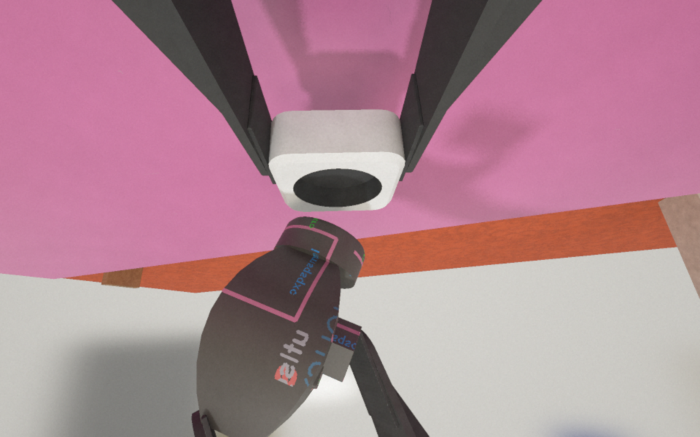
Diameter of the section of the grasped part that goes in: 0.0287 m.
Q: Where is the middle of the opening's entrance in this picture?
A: (337, 190)

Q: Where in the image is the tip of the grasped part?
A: (327, 240)

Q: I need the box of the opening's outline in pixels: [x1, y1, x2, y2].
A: [292, 168, 382, 207]

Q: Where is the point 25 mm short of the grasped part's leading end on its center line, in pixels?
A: (294, 309)

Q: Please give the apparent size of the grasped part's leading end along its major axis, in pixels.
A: 80

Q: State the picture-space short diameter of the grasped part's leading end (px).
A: 31

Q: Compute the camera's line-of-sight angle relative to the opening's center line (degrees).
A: 64.6

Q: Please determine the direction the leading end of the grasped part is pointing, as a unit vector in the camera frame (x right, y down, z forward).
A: [0.36, -0.80, 0.47]

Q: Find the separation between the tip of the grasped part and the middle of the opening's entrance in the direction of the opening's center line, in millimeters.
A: 14.1

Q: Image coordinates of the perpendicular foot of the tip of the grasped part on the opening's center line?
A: (339, 231)

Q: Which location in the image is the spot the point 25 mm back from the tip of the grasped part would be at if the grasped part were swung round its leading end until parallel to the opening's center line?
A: (328, 316)

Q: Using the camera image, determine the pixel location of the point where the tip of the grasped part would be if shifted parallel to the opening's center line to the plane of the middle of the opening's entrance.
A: (326, 202)

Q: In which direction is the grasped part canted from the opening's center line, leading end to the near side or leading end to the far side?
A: far side

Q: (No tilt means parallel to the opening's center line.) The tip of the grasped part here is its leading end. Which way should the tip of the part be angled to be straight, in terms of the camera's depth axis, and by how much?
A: Toward the camera, 9.5°

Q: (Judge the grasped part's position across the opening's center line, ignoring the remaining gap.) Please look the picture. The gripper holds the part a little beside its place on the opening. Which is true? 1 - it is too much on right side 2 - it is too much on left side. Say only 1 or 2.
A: 2

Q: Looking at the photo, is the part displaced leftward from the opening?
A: Yes

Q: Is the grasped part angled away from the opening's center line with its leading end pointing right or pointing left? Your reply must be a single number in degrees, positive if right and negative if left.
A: 23.6

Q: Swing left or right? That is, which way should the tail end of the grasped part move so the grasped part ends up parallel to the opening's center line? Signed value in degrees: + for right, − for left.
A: 23.6

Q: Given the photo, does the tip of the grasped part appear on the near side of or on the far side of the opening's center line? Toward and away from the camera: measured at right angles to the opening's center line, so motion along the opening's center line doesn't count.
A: far side
